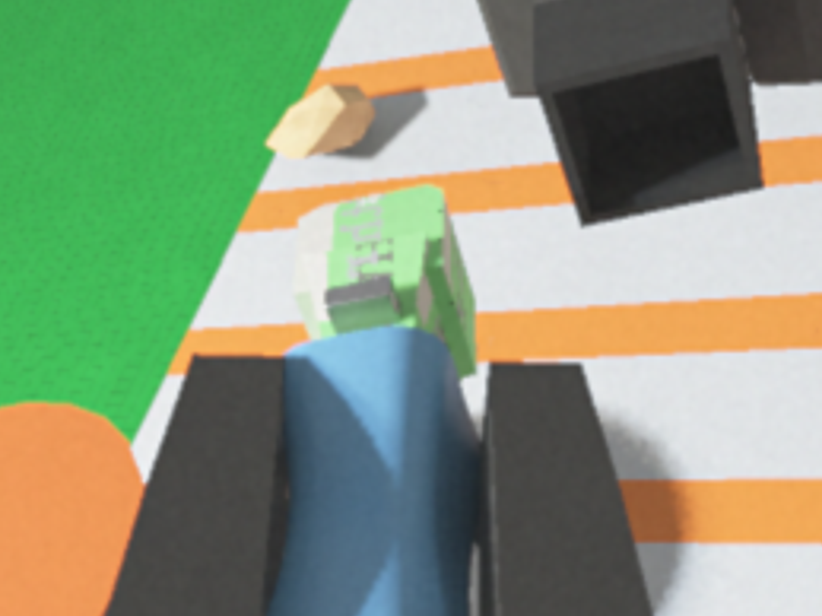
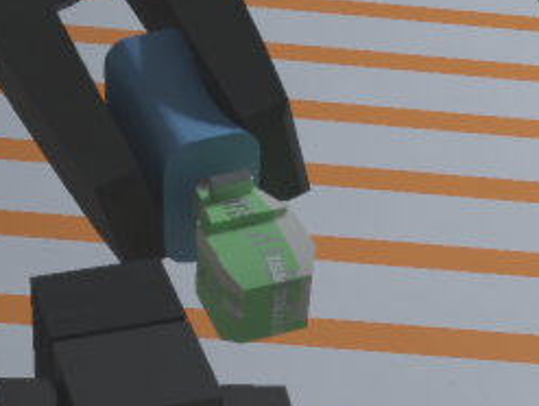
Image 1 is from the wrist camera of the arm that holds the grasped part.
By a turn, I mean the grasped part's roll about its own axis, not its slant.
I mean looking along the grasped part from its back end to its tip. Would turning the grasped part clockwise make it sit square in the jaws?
yes

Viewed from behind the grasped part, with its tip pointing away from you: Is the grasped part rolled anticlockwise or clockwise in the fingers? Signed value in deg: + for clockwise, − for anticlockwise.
-16
